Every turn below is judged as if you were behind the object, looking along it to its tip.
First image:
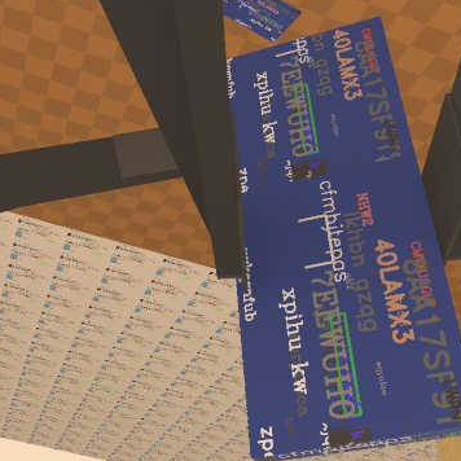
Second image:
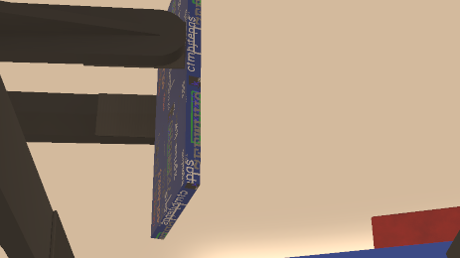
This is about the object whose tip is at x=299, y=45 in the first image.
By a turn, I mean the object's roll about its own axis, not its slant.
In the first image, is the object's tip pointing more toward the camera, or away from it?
away
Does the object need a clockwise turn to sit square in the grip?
yes
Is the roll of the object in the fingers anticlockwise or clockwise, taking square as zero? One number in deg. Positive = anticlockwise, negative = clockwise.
+15.2
